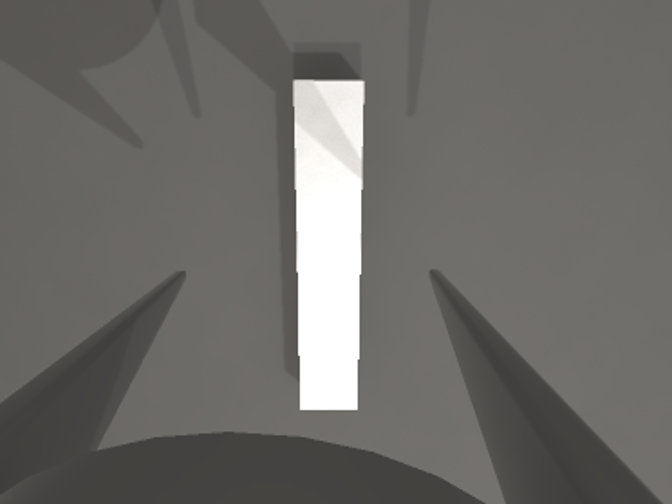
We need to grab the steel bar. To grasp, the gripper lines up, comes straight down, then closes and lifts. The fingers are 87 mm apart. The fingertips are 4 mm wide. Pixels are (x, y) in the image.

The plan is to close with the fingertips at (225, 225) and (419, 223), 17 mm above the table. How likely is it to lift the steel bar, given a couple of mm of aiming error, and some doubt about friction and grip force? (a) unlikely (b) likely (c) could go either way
c
